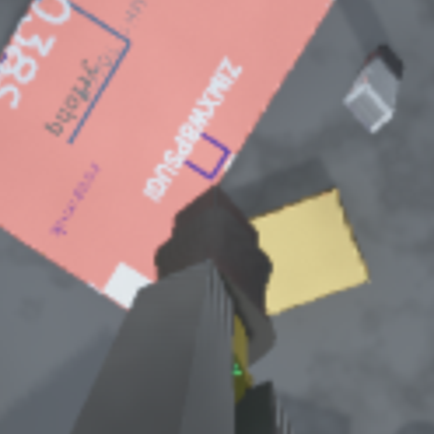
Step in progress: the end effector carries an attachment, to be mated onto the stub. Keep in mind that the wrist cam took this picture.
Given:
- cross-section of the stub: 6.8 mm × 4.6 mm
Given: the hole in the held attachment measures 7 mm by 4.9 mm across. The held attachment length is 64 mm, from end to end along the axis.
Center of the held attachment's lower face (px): (216, 224)
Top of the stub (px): (368, 108)
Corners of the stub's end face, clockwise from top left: (348, 101), (364, 88), (387, 114), (371, 128)
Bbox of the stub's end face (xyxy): [348, 88, 387, 128]
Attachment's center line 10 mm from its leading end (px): (214, 246)
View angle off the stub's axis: 6°
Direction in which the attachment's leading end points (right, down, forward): [0.00, -0.32, 0.95]
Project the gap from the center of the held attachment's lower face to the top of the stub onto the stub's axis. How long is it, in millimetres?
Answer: Can't tell exactly when looking along the axis: probably 0 to 7 mm. A look from the side would help.
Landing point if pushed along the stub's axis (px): (217, 222)
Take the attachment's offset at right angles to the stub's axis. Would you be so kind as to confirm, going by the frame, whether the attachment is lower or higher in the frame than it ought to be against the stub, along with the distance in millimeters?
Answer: Lower, 18 mm
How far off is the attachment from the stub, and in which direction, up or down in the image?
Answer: 18 mm down
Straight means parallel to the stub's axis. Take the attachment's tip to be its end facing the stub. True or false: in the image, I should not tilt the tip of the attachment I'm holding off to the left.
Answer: True
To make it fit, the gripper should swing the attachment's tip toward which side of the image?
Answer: Right
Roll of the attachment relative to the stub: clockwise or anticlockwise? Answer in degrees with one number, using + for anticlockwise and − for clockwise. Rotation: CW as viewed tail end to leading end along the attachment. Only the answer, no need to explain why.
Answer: -2
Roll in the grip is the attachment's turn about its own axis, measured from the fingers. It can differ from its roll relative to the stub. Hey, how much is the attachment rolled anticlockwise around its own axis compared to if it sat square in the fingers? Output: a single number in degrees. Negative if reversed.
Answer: 16
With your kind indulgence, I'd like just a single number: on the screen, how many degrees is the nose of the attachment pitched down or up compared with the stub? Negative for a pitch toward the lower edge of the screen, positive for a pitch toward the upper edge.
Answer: +9°
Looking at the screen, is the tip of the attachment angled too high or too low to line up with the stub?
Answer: Too high
